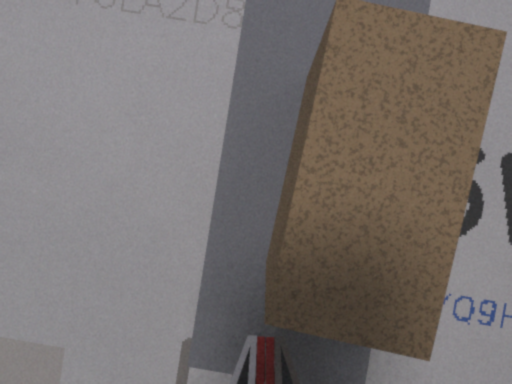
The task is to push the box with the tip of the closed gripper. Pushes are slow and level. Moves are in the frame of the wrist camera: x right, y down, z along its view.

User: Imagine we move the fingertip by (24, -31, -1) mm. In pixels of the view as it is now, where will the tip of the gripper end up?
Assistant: (346, 249)

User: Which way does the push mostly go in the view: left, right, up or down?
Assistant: up

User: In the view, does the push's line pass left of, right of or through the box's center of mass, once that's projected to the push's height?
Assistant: Right of it

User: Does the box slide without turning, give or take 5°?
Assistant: No.
